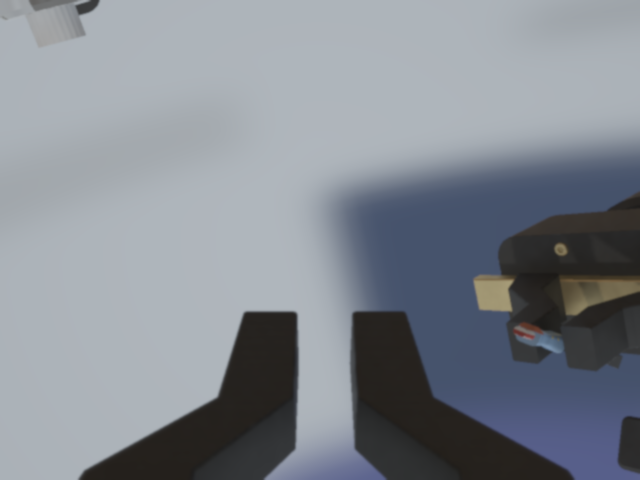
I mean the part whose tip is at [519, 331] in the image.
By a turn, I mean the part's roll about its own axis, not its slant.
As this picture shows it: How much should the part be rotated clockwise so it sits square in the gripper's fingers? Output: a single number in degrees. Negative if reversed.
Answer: -15
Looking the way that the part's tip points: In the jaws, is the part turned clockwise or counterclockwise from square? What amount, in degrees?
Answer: counterclockwise, 15°
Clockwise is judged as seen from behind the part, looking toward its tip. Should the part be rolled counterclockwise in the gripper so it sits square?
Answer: no
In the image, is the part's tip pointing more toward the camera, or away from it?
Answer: toward
